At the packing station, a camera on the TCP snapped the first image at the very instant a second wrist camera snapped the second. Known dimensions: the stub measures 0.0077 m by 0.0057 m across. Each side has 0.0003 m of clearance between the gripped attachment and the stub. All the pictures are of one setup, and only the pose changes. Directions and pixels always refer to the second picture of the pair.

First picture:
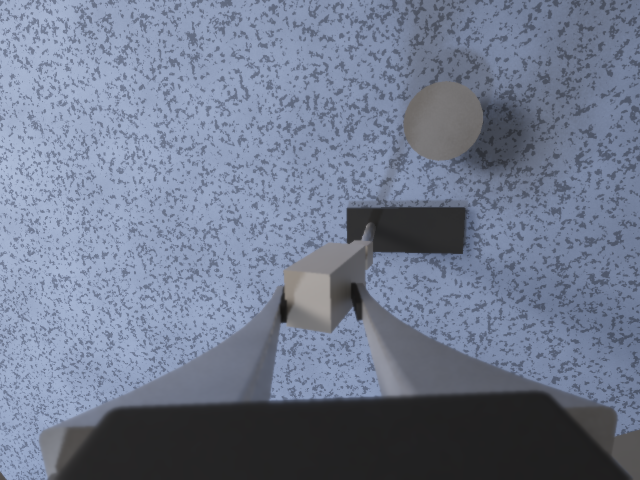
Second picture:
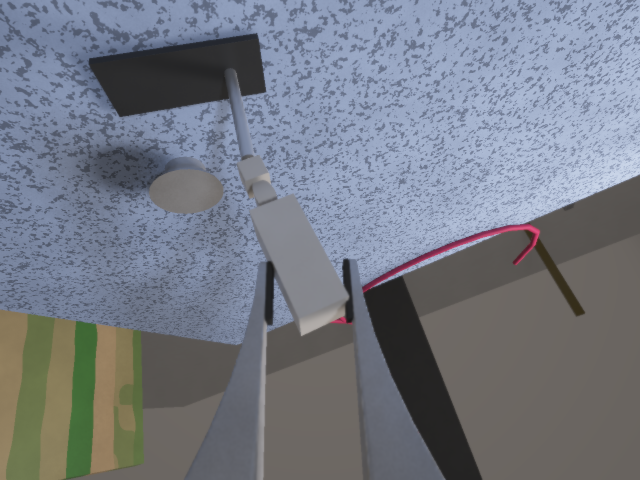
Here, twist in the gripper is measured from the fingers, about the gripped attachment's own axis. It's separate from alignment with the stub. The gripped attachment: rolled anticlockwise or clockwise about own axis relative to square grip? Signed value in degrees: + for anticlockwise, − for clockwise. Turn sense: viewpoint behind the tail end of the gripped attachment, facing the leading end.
0

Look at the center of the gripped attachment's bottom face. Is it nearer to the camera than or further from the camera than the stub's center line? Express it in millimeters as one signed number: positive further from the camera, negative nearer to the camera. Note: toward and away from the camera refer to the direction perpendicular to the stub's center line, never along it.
0

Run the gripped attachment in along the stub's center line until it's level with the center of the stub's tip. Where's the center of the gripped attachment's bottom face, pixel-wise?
(248, 161)

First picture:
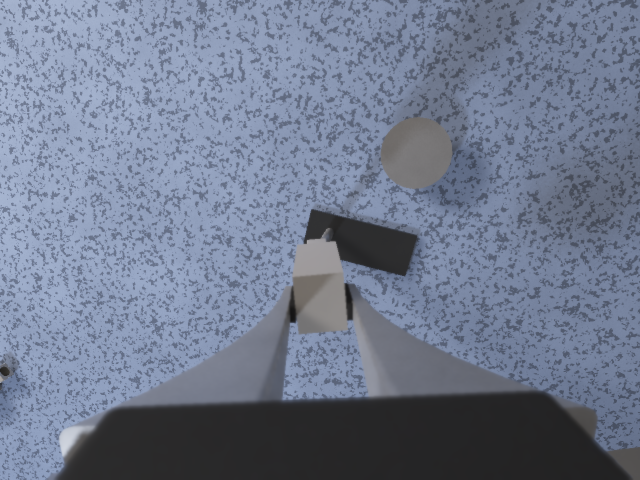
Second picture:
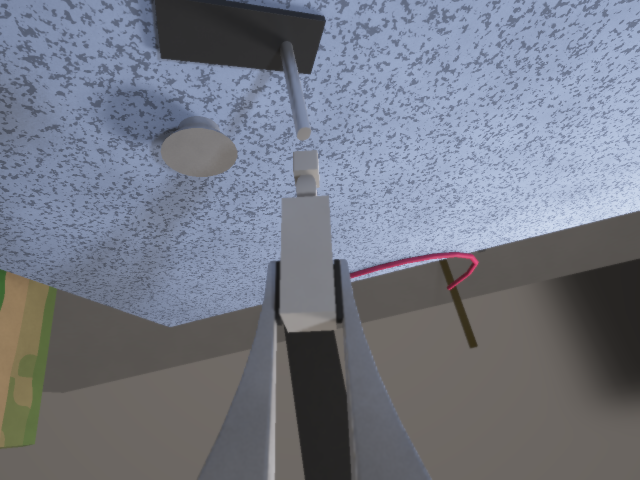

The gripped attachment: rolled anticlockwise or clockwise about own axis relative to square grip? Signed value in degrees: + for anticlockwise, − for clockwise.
3

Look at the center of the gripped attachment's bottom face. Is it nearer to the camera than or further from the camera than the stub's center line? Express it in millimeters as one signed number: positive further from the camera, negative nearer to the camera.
4

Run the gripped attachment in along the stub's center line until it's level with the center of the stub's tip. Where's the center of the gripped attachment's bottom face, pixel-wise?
(302, 140)

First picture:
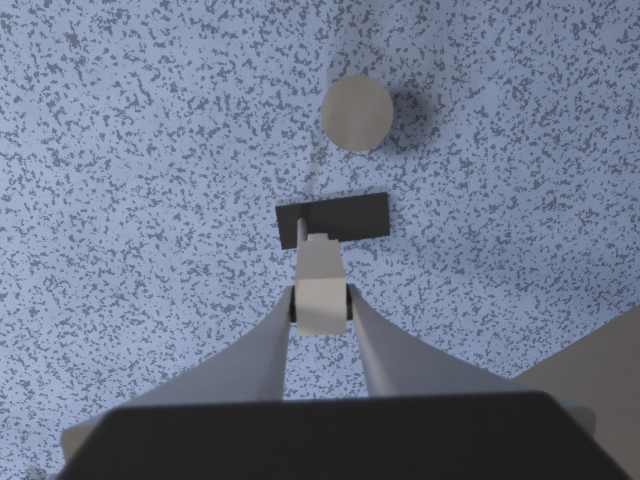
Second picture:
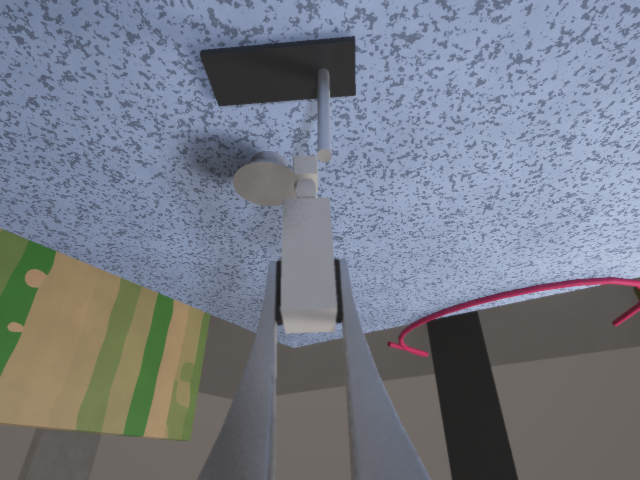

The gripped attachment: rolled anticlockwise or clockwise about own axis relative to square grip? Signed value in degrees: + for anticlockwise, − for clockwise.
0

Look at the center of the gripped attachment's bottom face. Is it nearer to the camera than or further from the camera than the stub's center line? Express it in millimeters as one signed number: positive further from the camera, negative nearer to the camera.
4

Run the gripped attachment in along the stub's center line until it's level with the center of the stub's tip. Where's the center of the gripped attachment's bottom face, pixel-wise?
(305, 161)

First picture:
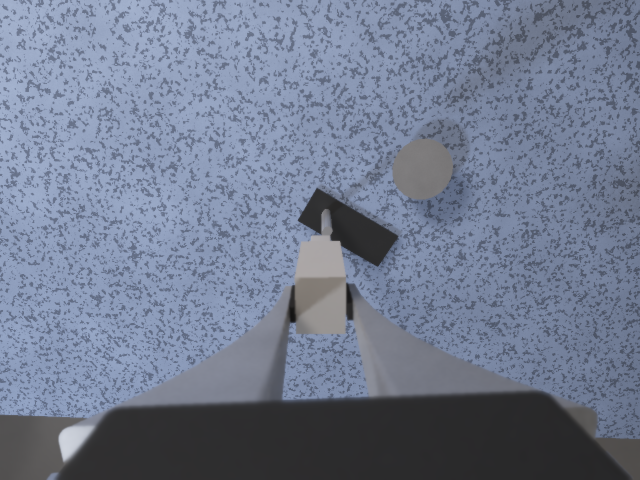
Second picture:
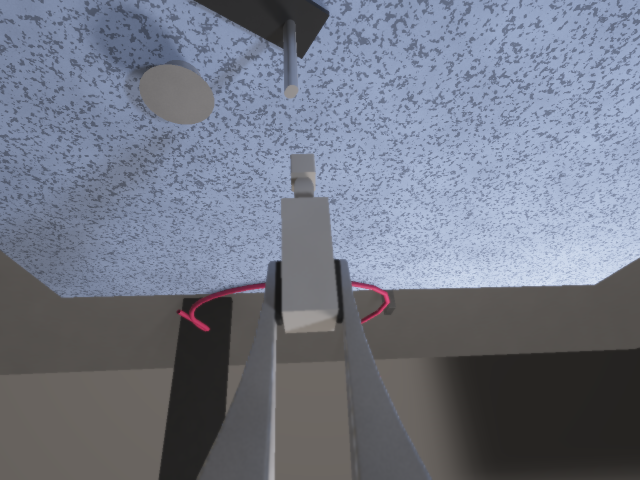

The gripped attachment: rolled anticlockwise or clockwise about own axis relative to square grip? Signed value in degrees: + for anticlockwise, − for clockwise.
-1

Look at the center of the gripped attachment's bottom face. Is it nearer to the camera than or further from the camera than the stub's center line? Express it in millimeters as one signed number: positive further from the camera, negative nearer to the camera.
3

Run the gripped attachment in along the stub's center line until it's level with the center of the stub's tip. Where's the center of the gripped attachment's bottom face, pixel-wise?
(299, 97)
